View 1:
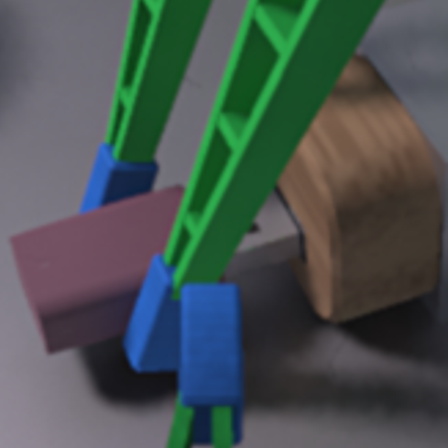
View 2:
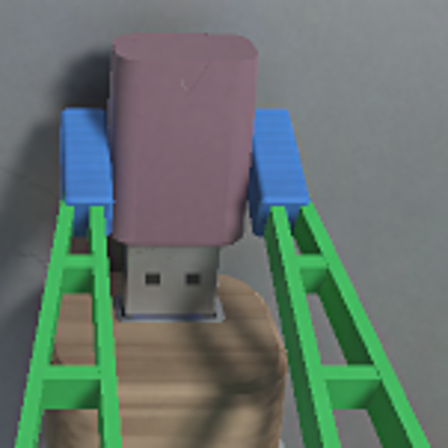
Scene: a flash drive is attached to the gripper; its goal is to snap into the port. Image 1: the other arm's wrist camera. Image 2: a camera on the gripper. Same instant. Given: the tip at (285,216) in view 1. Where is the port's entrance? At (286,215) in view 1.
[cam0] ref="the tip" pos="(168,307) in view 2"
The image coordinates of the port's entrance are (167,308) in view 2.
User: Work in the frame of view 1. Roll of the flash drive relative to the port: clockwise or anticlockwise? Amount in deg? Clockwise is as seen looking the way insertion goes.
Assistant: 0°

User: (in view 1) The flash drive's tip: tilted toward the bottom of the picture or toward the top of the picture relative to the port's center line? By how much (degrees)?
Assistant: 0°

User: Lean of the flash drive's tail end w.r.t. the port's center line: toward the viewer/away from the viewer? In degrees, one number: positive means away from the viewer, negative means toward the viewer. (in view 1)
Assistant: 0

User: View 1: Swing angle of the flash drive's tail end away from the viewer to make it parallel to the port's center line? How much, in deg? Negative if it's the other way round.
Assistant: 0

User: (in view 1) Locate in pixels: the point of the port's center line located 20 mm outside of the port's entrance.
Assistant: (149,259)

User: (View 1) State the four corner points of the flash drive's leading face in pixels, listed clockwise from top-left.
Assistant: (268,177), (301,232), (302,256), (270,200)

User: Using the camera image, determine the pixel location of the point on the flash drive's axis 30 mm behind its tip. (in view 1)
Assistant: (77,280)

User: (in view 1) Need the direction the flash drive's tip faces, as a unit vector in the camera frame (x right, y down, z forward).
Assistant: [0.94, -0.30, 0.17]

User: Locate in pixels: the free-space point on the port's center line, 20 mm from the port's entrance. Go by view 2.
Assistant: (175,173)

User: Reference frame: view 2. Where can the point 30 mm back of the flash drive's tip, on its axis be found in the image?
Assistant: (181,99)

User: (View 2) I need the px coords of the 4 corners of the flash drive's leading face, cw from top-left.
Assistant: (122,298), (209,298), (215,316), (125,316)

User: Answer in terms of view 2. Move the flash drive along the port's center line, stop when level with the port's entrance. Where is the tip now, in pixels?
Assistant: (168,308)

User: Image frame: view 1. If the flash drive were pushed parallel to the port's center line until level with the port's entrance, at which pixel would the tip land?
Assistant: (286,215)
